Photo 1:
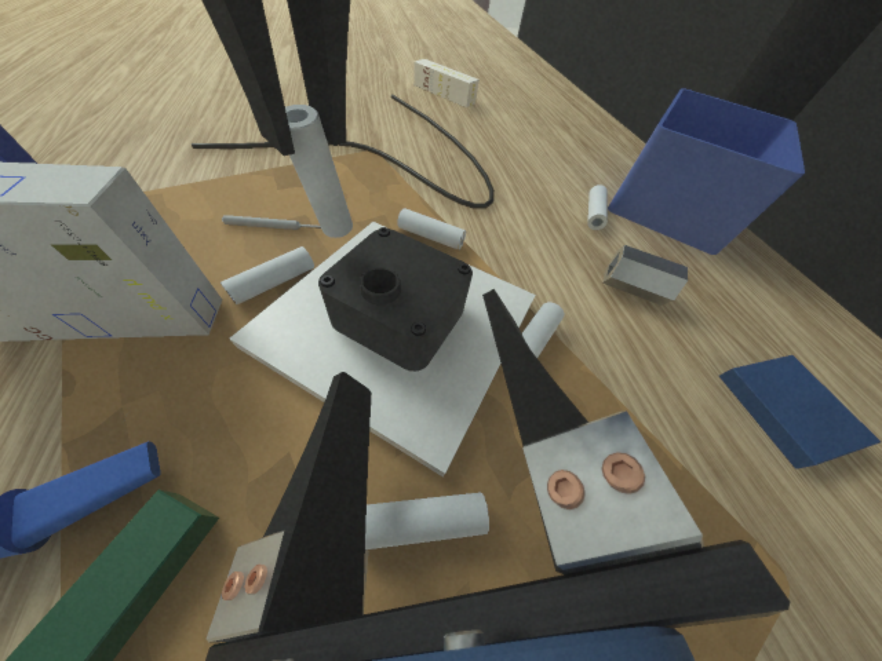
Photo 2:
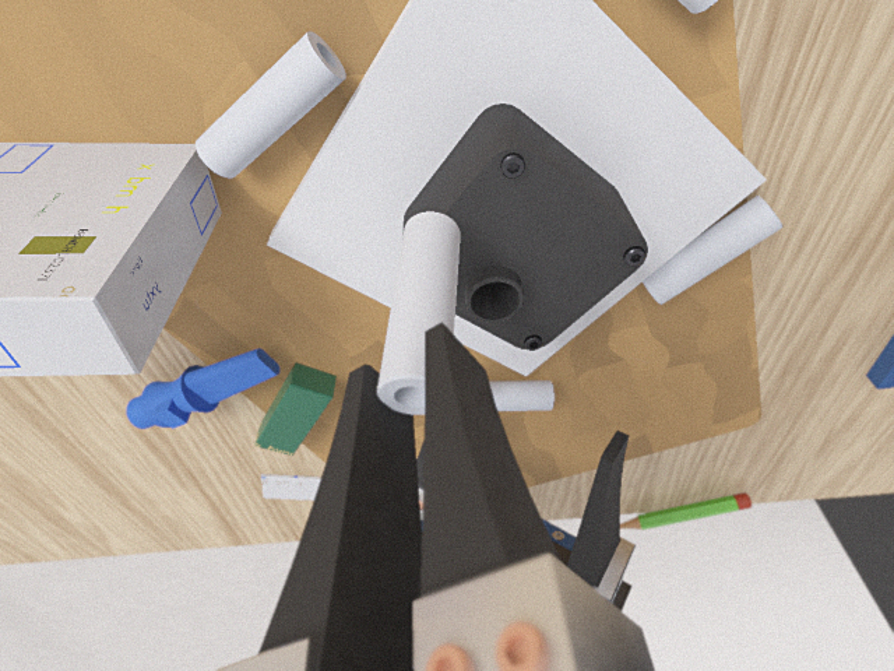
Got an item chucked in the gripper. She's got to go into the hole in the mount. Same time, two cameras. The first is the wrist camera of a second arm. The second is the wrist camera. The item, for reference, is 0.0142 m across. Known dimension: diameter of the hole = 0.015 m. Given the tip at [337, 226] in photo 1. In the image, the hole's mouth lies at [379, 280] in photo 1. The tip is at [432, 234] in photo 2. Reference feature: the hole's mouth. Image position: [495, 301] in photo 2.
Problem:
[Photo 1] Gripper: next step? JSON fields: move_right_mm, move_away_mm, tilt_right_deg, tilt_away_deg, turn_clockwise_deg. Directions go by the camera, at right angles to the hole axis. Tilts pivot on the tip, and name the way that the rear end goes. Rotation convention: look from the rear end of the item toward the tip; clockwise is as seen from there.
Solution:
{"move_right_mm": 14.9, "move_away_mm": -30.7, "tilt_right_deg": 7, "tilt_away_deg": 7, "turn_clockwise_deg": 0}
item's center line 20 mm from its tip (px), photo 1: [323, 189]
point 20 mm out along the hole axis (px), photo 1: [376, 244]
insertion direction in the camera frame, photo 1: [-0.10, 0.57, 0.81]
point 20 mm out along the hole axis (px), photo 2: [502, 348]
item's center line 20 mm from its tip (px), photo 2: [425, 292]
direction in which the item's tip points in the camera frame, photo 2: [0.05, -0.78, 0.62]
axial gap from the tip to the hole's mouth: 7 mm
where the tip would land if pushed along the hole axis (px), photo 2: [431, 219]
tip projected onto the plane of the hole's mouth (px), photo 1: [340, 238]
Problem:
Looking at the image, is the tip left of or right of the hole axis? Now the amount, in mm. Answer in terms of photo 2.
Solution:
15 mm left
